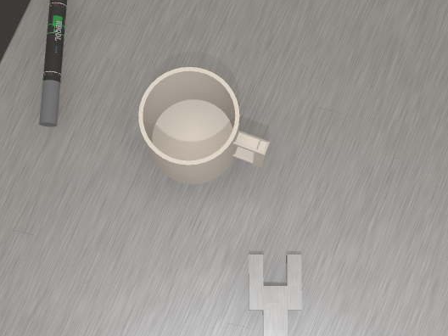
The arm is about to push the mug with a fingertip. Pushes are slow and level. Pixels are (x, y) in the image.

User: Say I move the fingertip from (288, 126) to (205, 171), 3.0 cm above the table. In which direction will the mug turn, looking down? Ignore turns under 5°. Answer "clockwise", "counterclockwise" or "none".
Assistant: clockwise
